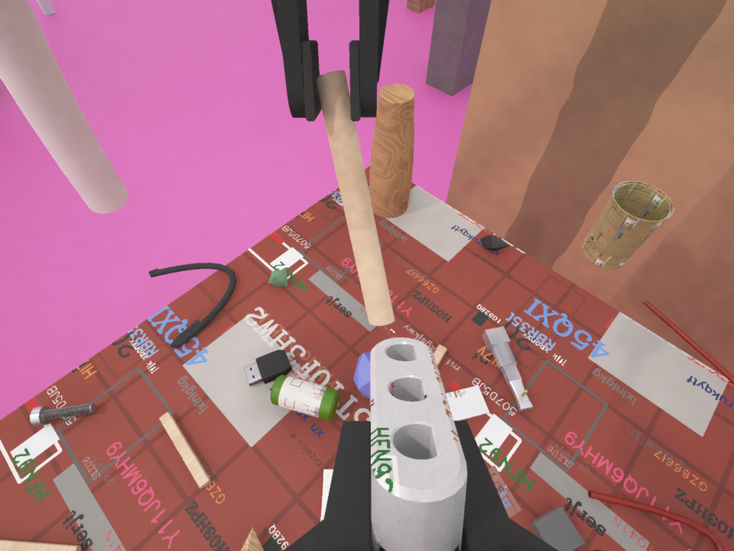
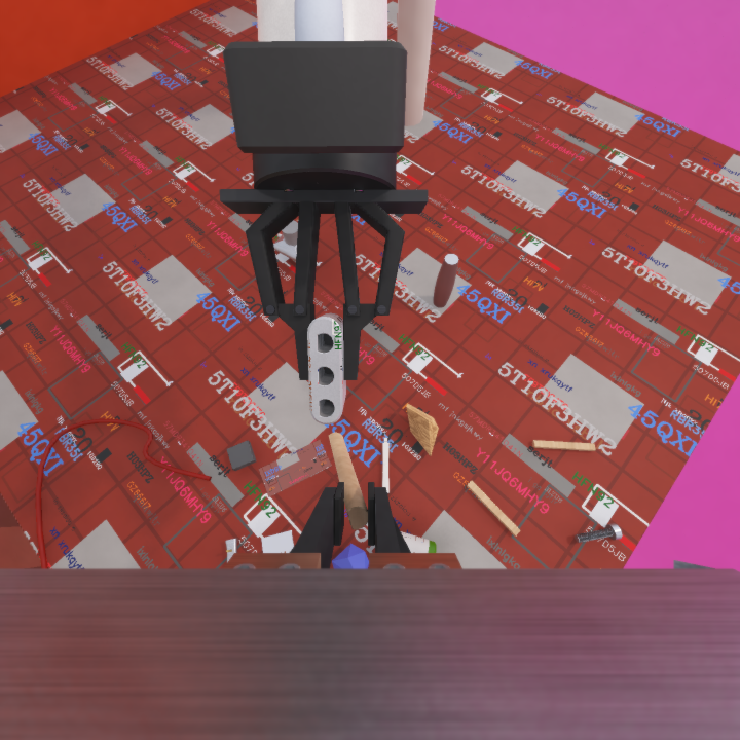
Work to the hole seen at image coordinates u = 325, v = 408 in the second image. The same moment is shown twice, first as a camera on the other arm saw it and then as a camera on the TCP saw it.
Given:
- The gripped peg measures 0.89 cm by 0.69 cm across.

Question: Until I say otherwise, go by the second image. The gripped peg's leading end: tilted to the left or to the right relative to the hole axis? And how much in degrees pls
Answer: left, 11 deg
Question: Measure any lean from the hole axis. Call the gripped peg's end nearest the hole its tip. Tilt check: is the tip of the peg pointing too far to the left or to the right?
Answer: left
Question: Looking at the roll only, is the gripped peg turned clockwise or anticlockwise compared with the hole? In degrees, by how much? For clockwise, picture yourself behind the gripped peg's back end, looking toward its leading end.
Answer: anticlockwise, 14 deg
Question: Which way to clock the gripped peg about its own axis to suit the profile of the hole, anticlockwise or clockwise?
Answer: clockwise
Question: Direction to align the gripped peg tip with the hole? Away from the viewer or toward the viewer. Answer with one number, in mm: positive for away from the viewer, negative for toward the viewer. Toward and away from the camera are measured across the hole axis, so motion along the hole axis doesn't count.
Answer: -14.5
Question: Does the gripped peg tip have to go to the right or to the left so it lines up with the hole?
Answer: left
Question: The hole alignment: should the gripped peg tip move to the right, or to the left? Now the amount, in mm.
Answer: left, 9.4 mm
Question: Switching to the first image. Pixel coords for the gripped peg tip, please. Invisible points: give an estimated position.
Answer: (383, 319)
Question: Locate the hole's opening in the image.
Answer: (404, 351)
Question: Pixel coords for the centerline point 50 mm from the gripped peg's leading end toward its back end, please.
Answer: (347, 149)
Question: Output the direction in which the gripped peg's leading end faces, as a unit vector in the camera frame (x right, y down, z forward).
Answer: [0.20, 0.93, 0.30]
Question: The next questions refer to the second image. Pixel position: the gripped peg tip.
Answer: (335, 440)
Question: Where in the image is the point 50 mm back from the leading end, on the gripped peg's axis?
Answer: (348, 490)
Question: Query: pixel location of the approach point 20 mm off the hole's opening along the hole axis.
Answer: (320, 421)
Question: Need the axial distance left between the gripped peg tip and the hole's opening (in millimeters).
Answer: 1.4 mm
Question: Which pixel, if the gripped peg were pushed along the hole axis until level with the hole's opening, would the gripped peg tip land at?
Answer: (335, 439)
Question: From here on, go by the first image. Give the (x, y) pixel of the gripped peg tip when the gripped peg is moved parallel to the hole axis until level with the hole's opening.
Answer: (383, 324)
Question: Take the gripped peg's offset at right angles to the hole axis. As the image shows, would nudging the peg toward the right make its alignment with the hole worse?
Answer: No
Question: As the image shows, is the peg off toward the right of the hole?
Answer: No
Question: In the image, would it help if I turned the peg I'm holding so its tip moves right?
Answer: No
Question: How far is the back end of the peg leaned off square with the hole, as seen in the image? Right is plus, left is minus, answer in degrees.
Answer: -11°
